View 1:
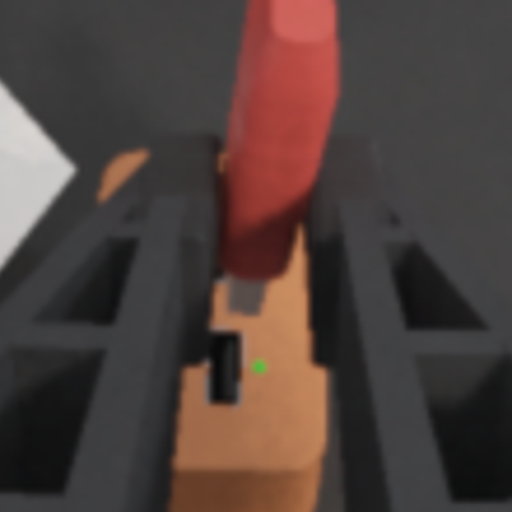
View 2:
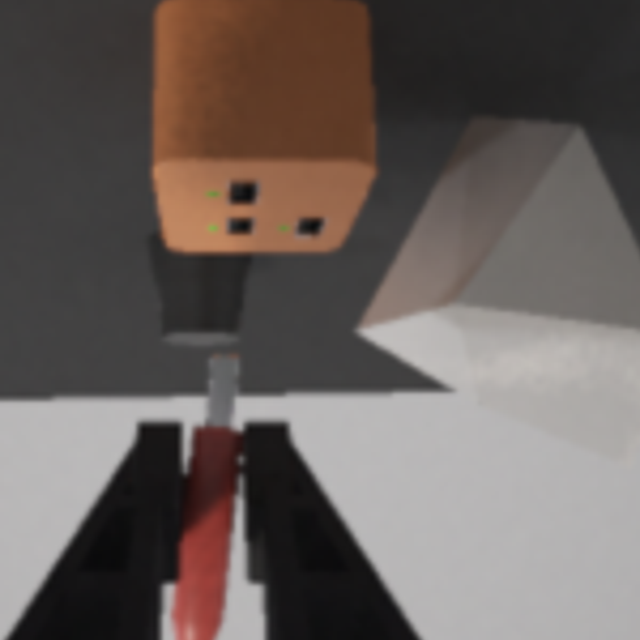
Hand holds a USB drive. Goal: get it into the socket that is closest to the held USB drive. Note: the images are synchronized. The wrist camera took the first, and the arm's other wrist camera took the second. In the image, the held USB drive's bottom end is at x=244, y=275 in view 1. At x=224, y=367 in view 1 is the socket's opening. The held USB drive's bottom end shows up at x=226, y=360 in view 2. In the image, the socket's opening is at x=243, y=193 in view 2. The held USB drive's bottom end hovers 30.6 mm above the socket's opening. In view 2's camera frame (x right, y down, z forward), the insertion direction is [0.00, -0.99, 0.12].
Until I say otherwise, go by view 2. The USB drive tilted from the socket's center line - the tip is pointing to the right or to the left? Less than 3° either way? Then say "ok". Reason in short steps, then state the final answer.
Tip at x=226, y=360
30 mm back along its center line: x=206, y=536
If it were straight, that would be at x=226, y=537
The difference has a component of 19.7 px to the left
At about 5.93 px/mm, that's 19.7 / 5.93 = 3.3 mm
Its tail end leans asin(3.3 / 30) = 6° that way, so its tip points to the right
So: right

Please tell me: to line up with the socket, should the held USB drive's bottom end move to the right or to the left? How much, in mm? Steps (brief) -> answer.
Tip at x=226, y=360, socket at x=243, y=193
Gap along the axis ≈ 30.6 mm
Pushed straight in, it lands at x=225, y=190
Its miss has a component of 17.7 px to the left
Scale that way ≈ 5.63 px/mm
Offset = 17.7 / 5.63 = 3.1 mm
So: right, 3.1 mm

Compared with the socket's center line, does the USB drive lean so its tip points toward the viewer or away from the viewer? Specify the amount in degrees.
0°
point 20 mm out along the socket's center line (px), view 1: x=221, y=304
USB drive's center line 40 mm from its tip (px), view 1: x=287, y=68
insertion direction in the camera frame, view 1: [-0.02, 0.58, 0.81]
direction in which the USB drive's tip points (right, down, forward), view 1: [-0.13, 0.58, 0.80]
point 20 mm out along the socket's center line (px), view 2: x=244, y=302
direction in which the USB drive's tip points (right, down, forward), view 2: [0.11, -0.99, 0.12]
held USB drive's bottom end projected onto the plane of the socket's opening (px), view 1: x=245, y=376

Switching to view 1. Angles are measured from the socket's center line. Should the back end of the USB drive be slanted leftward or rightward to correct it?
It should be slanted leftward.

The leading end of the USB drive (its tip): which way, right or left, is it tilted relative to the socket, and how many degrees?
Left, 6°
